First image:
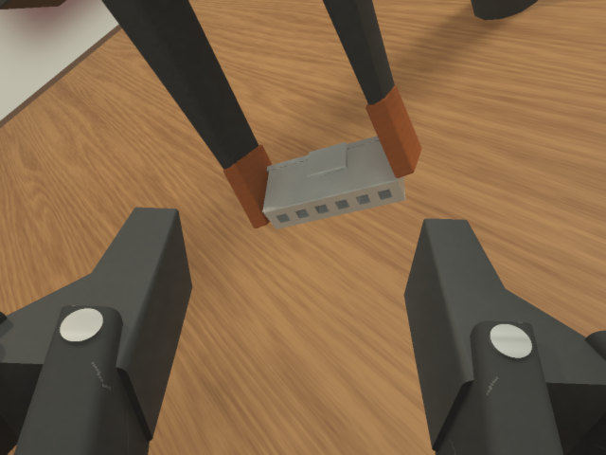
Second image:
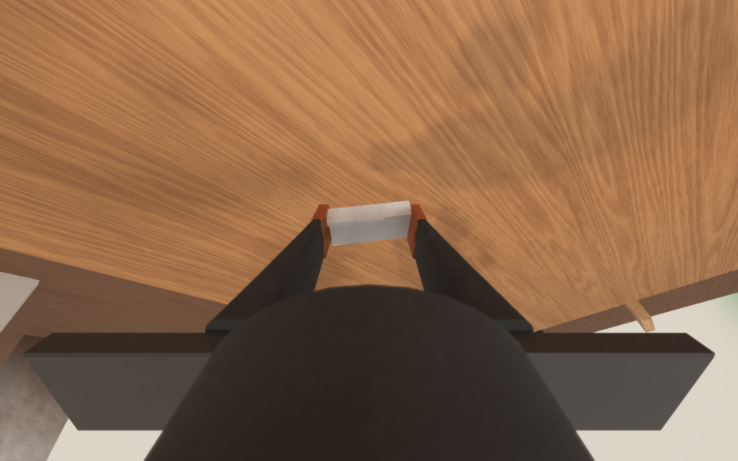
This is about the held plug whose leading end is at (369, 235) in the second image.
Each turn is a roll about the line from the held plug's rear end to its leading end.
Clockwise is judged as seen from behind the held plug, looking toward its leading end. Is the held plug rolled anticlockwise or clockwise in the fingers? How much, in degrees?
anticlockwise, 8 deg

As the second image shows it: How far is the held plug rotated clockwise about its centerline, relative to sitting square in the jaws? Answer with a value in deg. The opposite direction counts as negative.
-8

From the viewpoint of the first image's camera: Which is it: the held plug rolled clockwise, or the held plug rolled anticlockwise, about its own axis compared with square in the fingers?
clockwise
